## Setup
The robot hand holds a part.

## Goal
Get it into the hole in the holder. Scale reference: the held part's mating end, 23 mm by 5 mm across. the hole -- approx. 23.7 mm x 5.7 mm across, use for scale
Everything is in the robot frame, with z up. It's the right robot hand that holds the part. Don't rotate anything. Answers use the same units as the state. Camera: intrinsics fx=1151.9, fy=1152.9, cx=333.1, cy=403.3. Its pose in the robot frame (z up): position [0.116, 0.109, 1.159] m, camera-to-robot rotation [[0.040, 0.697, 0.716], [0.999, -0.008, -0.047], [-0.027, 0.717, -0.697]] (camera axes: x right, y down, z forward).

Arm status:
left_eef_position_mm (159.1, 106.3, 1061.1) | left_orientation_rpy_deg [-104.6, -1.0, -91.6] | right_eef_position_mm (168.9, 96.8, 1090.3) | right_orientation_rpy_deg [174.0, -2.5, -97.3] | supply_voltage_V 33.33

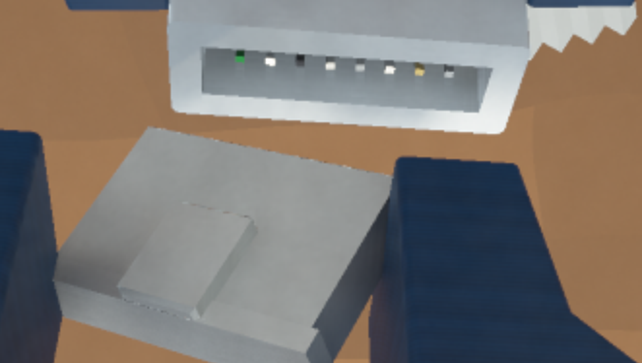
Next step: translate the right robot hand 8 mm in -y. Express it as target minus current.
(0.0, -8.0, 0.0)
